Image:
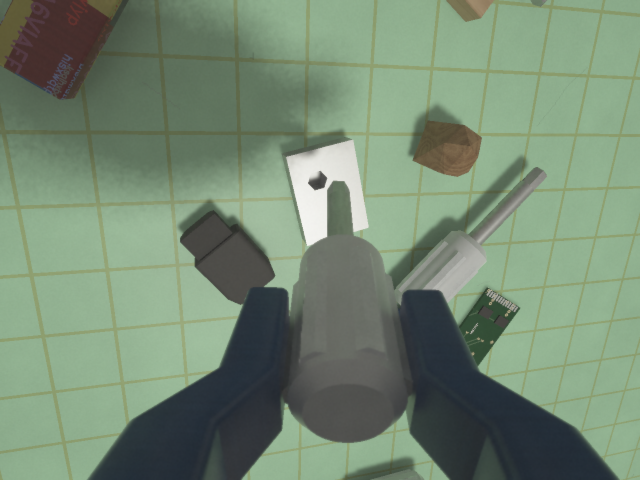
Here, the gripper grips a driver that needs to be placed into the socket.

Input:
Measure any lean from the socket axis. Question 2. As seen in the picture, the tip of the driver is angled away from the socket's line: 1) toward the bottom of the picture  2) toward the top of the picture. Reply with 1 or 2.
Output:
2
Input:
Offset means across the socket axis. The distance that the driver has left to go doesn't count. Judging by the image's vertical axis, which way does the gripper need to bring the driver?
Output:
Down
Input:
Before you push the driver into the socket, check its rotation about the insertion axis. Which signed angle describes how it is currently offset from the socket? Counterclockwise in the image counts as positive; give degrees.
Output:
-11°
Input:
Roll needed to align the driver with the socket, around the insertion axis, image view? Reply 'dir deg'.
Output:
ccw 11
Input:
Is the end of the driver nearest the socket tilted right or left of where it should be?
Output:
right
